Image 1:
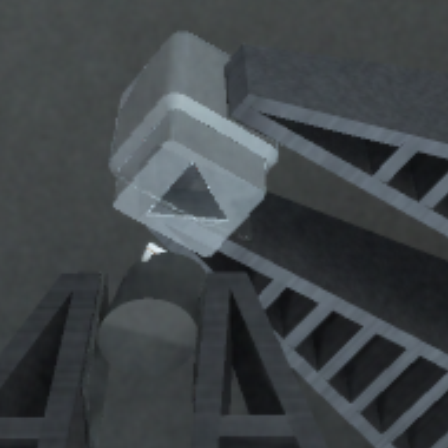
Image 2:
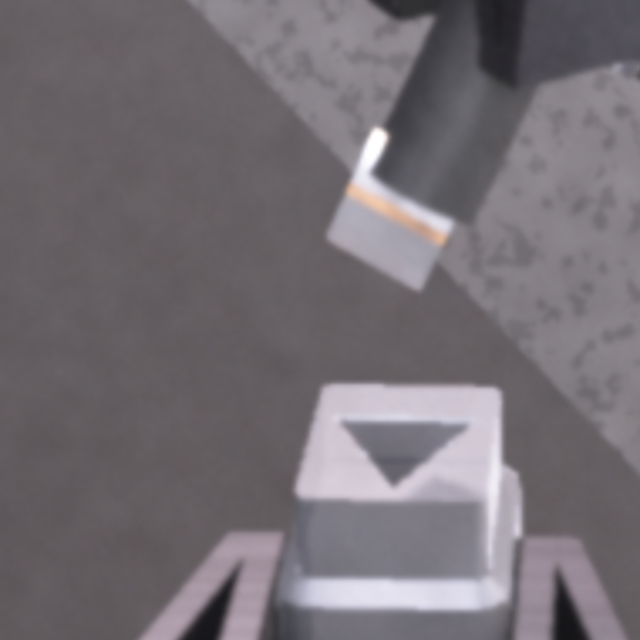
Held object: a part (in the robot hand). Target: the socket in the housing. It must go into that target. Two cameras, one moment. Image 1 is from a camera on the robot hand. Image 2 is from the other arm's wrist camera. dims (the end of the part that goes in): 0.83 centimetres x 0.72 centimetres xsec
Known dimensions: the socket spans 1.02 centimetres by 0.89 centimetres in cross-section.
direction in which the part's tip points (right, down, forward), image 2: [-0.43, 0.90, 0.04]
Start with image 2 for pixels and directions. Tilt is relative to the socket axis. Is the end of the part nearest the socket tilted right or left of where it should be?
left
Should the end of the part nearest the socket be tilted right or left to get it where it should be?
right
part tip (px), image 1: (169, 275)
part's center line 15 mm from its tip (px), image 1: (159, 305)
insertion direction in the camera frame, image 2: [-0.02, 0.94, 0.35]
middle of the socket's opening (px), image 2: (401, 440)
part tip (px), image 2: (385, 265)
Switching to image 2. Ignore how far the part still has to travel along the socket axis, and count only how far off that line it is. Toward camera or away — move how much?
1.1 mm toward the camera.
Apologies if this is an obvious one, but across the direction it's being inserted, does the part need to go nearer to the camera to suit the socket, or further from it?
nearer
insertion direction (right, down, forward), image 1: [-0.03, -0.48, 0.88]
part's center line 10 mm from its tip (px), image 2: (445, 139)
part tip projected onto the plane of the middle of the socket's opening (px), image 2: (390, 432)
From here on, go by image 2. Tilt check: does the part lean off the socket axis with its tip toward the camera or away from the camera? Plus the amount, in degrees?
15° toward
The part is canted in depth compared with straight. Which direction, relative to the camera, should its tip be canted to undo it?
Away from the camera
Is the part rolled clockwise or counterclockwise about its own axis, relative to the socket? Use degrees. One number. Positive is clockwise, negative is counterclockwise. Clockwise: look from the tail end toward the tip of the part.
-36
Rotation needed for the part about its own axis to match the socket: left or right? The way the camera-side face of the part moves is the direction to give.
left
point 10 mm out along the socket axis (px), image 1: (183, 252)
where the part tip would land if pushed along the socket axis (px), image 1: (178, 200)
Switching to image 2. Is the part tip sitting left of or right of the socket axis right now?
left
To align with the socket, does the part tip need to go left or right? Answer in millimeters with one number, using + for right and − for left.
0.8
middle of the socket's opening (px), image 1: (189, 199)
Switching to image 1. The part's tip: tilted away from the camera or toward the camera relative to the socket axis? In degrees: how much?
30° away
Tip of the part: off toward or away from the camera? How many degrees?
Away, 30°
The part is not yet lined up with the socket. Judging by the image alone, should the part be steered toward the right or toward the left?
Toward the right
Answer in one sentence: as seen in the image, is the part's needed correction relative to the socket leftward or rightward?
Its needed correction is rightward.
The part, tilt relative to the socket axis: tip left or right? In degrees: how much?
3° right
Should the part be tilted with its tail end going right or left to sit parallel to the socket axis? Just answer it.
right
